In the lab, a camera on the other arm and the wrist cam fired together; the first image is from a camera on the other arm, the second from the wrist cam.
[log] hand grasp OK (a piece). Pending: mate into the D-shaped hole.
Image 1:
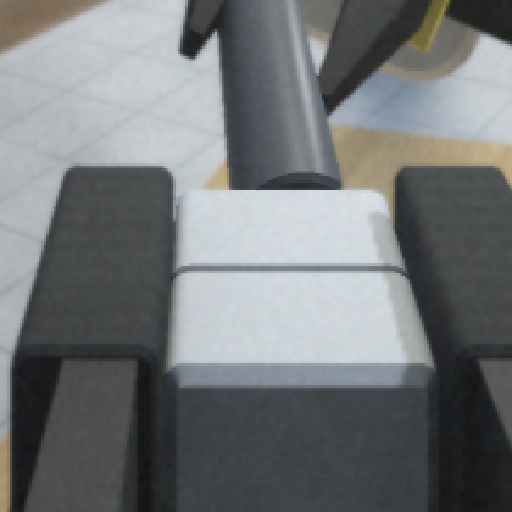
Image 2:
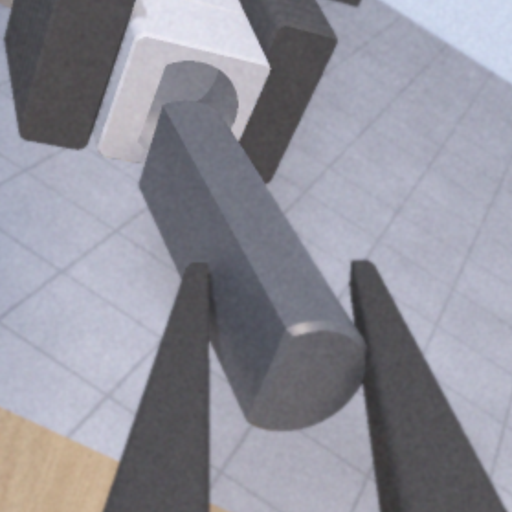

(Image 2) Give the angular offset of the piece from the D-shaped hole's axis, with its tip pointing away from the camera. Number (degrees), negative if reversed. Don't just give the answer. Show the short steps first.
Tip at (177, 148)
30 mm back along its center line: (250, 282)
If it were straight, that would be at (230, 306)
The difference has a component of 14.9 px toward the camera
At about 6.44 px/mm, that's 14.9 / 6.44 = 2.3 mm
Its tail end leans asin(2.3 / 30) = 4° that way, so its tip points away from the camera
Final answer: 4
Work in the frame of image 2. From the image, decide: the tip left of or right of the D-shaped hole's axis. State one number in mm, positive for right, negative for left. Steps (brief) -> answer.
Tip at (177, 148), D-shaped hole at (183, 111)
Gap along the axis ≈ 9.3 mm
Pushed straight in, it lands at (164, 108)
Its miss has a component of 16.9 px left
Scale that way ≈ 7.37 px/mm
Offset = 16.9 / 7.37 = 2.3 mm
Final answer: -2.3
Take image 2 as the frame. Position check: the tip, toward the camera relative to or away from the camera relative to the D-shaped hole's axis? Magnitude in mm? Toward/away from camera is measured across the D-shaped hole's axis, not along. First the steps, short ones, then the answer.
Image 2: tip at (177, 148), D-shaped hole at (183, 111)
Image 1: tip at (302, 240), D-shaped hole at (281, 293)
Let g be the gap along the axis, d the offset away from image 2's camera, and s the offset to the right in image 2
s ≈ -2.3 mm
In image 2 it looks 4.1 mm out along the axis: 0.57 g + 0.82 d + 0.01 s = 4.1
In image 1 it looks 4.4 mm out along the axis: 0.51 g - 0.65 d + 0.57 s = 4.4
Solving: g = 9.3 mm, d = -1.5 mm
Final answer: toward, 1.5 mm
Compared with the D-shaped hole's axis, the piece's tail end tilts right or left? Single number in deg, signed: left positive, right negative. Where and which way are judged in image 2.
-6
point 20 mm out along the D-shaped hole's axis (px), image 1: (270, 187)
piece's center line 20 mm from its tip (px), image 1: (283, 130)
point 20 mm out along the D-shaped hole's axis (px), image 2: (215, 201)
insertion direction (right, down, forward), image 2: [-0.23, -0.71, 0.66]
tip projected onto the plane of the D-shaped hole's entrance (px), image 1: (310, 295)
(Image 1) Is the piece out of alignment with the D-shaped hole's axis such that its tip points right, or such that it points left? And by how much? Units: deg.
right, 1 deg
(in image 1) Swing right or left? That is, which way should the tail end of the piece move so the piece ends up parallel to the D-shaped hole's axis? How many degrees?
right, 1 deg
